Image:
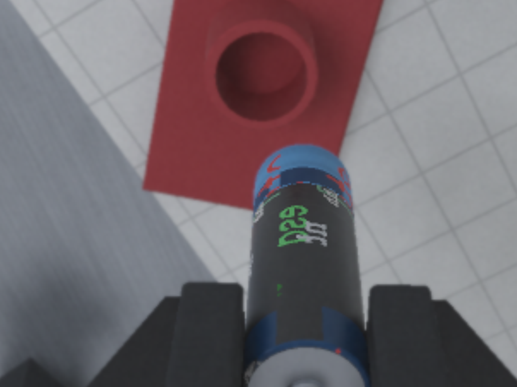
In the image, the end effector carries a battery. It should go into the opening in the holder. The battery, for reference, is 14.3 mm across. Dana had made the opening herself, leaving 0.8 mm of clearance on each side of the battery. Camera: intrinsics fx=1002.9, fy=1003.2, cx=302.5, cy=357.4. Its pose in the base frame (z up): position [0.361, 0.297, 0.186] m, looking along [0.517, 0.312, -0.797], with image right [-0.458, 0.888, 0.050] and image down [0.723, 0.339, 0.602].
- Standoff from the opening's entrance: 32.6 mm
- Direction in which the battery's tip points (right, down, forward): [-0.01, -0.59, 0.81]
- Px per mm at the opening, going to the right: 5.8
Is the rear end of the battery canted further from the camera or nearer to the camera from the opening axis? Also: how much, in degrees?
1.2° nearer
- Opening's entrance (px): (261, 77)
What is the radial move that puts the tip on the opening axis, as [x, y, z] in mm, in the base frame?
[-1.3, -6.8, 0.0]
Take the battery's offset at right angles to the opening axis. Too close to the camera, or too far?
Too far.
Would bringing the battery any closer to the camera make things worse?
No
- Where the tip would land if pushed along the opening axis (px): (293, 100)
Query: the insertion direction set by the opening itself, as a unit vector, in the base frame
[0.00, 0.00, -1.00]
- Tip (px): (302, 188)
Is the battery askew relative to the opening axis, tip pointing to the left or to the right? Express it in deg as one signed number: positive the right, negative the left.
2.4
